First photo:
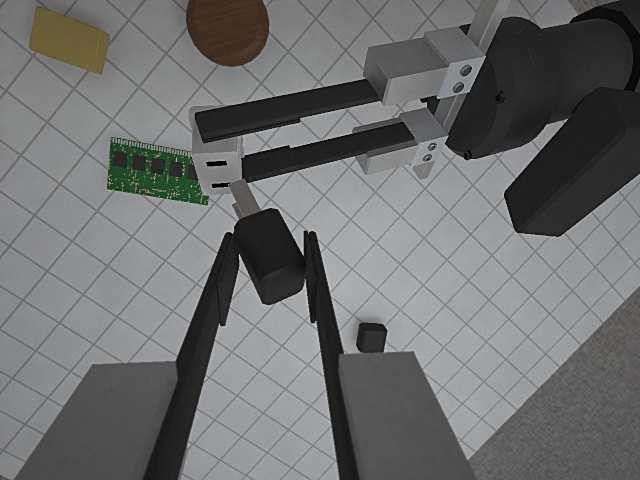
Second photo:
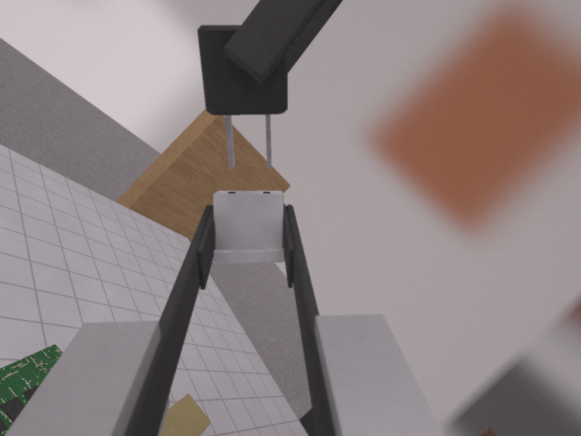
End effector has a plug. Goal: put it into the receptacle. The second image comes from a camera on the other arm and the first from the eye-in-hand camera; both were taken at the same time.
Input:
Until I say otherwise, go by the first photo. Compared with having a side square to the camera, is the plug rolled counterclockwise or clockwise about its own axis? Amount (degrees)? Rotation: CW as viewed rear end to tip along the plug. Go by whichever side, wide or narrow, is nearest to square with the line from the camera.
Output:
10 deg clockwise
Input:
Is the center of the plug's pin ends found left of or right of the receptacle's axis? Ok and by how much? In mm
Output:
6.7 mm right
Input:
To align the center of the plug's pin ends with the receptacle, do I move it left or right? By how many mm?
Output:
6.7 mm left
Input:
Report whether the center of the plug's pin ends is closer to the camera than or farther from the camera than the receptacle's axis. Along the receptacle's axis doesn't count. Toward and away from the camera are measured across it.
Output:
Closer
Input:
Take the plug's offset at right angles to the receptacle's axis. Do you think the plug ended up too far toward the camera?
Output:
Yes
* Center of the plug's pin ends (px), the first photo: (237, 192)
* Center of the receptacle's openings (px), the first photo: (219, 174)
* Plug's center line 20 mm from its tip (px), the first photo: (258, 234)
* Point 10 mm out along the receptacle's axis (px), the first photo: (219, 195)
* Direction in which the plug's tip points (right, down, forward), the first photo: [-0.46, -0.79, 0.41]
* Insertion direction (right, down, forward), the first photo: [-0.15, -0.85, 0.51]
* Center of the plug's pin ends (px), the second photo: (250, 165)
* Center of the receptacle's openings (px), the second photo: (249, 192)
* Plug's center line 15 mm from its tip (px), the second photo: (248, 121)
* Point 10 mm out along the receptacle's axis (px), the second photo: (249, 164)
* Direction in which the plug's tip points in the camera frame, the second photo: [0.00, 0.88, 0.47]
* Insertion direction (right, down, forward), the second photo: [-0.01, 0.99, 0.16]
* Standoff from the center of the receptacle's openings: 9.9 mm
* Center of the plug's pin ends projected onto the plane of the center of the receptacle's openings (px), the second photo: (251, 194)
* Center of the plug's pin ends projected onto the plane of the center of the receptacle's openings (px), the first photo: (236, 172)
